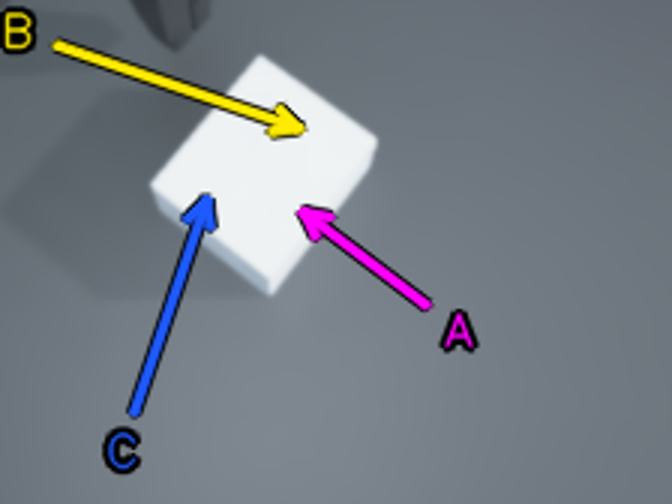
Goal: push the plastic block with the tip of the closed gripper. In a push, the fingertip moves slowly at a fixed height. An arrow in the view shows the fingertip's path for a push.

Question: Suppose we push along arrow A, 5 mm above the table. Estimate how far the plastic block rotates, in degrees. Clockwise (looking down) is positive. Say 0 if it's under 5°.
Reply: 0
